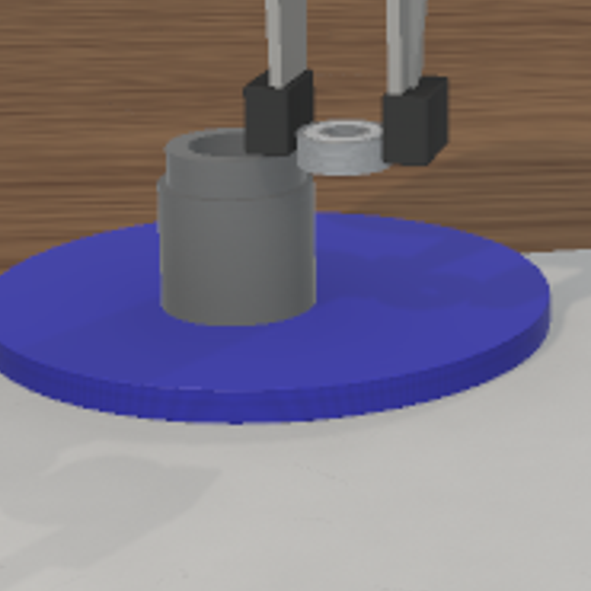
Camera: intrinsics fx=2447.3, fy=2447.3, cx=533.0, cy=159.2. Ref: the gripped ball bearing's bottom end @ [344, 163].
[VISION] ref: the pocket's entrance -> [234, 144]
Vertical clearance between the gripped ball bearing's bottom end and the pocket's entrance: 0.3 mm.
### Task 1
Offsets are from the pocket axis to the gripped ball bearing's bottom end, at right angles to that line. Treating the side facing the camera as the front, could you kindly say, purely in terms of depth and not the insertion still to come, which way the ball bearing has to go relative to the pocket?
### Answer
Toward the back
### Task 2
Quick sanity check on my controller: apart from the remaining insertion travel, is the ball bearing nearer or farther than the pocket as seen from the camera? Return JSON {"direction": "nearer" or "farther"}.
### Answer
{"direction": "nearer"}
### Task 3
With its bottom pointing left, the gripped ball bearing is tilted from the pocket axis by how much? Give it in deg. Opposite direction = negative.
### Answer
0
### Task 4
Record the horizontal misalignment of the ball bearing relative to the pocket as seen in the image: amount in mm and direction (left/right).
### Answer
23.1 mm right
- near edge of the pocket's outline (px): [233, 156]
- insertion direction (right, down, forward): [0.00, 0.97, 0.26]
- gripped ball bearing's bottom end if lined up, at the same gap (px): [234, 143]
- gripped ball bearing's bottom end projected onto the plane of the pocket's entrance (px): [344, 164]
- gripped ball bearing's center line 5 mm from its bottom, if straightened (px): [344, 139]
